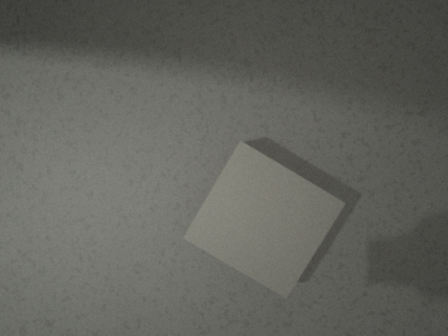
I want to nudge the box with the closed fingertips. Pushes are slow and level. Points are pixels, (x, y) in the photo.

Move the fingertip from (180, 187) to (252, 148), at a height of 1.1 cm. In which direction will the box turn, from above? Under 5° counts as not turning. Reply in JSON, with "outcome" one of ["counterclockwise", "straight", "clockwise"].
{"outcome": "clockwise"}

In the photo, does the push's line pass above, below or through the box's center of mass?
Above it

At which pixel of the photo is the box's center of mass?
(261, 217)

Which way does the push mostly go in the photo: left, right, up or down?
right
